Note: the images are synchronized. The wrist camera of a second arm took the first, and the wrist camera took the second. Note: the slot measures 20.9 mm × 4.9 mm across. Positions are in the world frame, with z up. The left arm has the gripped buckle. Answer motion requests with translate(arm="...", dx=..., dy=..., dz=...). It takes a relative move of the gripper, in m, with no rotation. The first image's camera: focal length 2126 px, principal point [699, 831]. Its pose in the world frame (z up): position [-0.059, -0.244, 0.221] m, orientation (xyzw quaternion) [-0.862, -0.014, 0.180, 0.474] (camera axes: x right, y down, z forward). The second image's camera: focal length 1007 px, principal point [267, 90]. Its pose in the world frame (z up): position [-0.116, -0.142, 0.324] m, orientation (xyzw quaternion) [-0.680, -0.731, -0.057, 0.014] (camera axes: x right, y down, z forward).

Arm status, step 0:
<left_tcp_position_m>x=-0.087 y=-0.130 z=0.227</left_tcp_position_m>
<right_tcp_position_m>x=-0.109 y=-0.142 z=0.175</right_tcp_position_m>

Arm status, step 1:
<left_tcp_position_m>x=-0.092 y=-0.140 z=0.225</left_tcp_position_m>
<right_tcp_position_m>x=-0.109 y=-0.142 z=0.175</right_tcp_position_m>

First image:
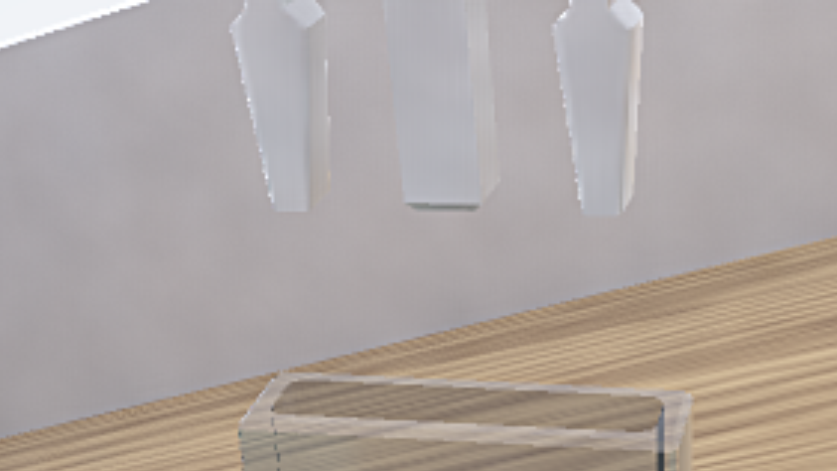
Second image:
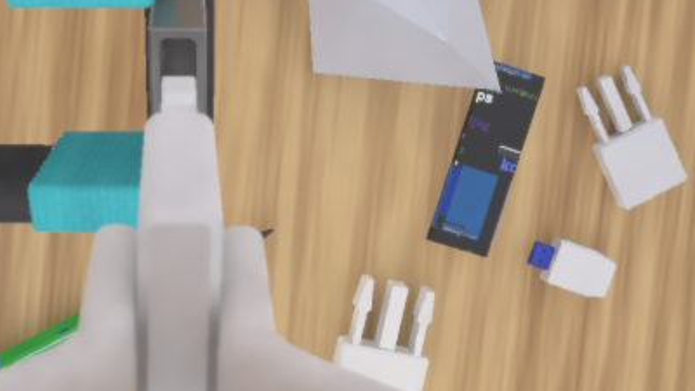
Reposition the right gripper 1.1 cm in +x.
translate(arm="right", dx=0.011, dy=0.000, dz=0.000)
